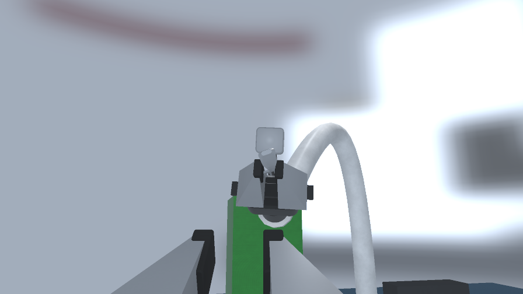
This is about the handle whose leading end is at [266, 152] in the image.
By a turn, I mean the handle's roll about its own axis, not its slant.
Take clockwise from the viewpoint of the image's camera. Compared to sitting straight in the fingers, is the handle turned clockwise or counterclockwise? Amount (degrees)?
22° counterclockwise
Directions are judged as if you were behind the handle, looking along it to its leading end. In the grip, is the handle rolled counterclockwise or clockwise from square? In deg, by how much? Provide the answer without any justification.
22° clockwise
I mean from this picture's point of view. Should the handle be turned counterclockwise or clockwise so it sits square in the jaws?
clockwise
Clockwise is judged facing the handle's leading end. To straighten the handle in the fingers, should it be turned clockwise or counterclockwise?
clockwise
